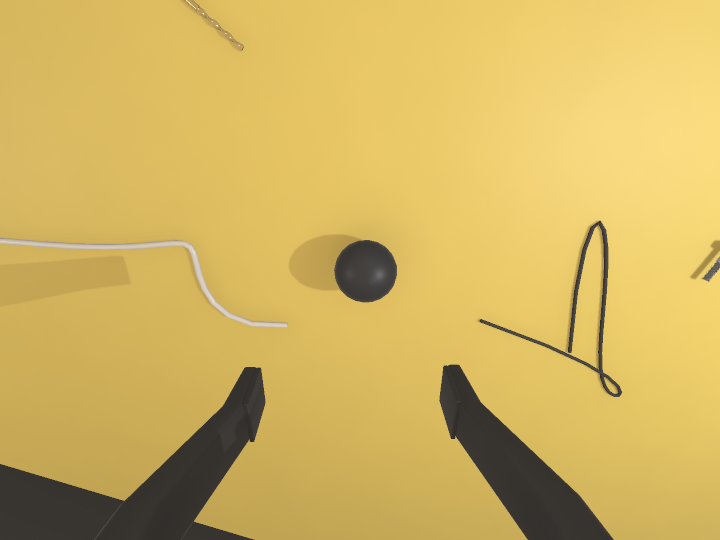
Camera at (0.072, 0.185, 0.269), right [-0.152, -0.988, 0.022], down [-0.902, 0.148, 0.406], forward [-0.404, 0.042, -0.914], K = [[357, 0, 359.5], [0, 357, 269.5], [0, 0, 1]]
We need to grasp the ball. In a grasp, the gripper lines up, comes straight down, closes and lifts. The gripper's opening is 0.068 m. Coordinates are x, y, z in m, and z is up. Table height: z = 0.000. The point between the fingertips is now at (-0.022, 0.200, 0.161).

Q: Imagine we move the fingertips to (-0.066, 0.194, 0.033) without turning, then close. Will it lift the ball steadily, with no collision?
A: No
